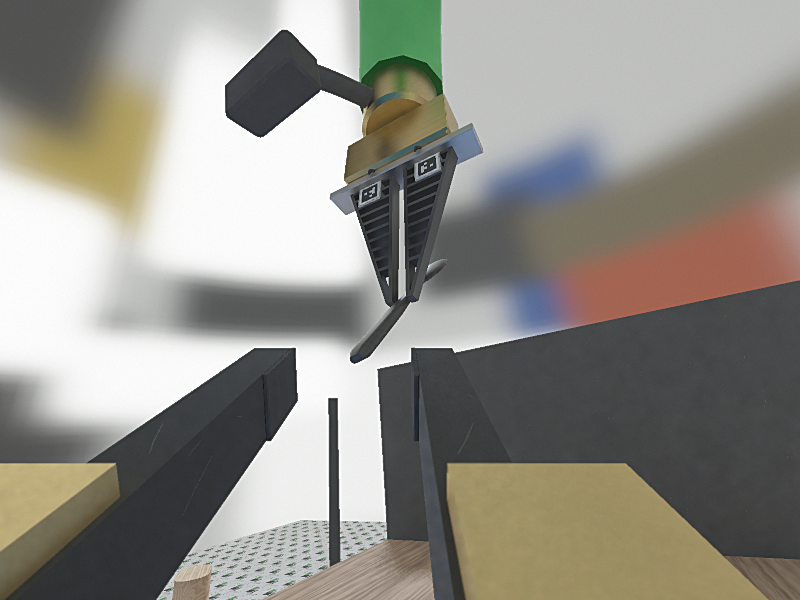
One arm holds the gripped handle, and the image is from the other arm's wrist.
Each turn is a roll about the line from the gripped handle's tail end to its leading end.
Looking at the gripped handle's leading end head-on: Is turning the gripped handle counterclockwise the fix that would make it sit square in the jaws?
no
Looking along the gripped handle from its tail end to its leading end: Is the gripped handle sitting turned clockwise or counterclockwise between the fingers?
clockwise
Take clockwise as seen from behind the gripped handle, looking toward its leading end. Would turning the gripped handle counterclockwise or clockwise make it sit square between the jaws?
counterclockwise
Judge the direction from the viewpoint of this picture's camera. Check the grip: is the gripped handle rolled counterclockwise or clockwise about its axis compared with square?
counterclockwise
